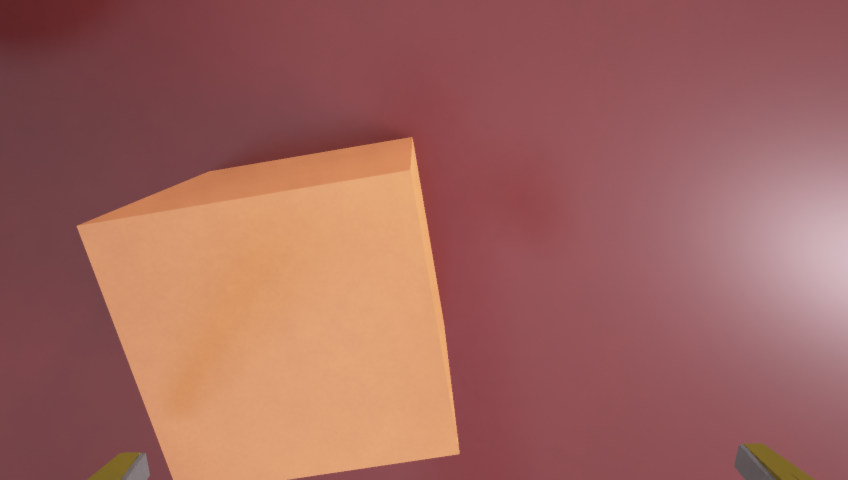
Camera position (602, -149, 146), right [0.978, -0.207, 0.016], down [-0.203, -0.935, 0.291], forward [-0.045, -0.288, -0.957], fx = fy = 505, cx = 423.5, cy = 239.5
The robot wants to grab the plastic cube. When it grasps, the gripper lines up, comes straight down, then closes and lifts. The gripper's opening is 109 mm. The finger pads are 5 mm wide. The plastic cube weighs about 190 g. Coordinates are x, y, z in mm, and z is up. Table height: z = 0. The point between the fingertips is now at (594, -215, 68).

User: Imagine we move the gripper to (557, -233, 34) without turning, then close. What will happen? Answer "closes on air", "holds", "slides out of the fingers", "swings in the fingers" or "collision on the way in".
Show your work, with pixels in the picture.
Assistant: Open fingertips: (107, 451) and (520, 446)
Their height above the table: 34 mm
Way in: clear.
Between the pads: nothing. They close 7 mm to the side of it.
Answer: closes on air
